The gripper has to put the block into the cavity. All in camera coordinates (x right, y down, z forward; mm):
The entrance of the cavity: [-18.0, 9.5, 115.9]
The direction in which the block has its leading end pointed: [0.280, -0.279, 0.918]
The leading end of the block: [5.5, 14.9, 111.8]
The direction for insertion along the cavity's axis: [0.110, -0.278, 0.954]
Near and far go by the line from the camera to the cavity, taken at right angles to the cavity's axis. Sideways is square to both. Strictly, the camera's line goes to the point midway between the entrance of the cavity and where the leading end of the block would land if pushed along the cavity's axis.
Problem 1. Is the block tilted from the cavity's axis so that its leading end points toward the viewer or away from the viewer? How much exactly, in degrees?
4 degrees toward
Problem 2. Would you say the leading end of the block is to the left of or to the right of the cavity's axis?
Right
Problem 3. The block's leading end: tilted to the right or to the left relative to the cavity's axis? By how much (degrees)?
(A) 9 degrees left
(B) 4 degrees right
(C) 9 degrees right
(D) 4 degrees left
C
